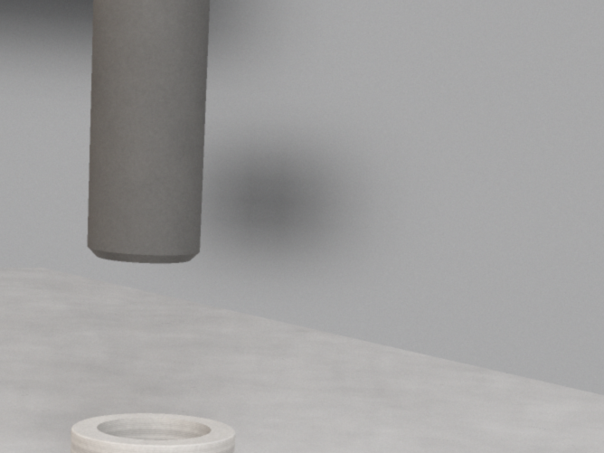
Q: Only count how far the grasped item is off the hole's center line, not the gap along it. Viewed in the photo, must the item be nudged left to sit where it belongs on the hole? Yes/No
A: No
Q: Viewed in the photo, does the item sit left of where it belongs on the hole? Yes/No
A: Yes
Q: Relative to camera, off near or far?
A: Far
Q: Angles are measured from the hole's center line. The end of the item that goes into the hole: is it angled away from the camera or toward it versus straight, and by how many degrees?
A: Away from the camera, 2°
